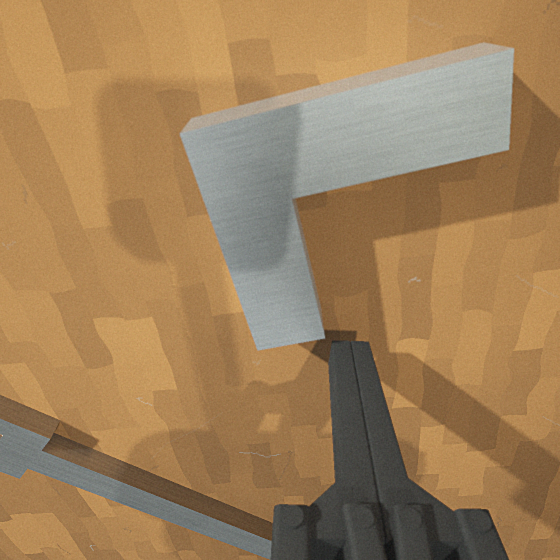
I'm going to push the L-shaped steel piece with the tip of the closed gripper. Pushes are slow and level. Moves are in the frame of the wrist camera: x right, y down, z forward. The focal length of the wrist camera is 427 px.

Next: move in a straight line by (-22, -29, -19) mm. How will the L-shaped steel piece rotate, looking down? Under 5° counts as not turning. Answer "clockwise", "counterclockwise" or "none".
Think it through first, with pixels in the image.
The push goes from (348, 353) to (281, 262).
In the image, it goes mostly up.
The center of mass is at (312, 191). Projected to the push's height, it's at (312, 196).
The push's line passes left of the center of mass.
Pushing up, left of the center of mass, turns it clockwise.
Answer: clockwise
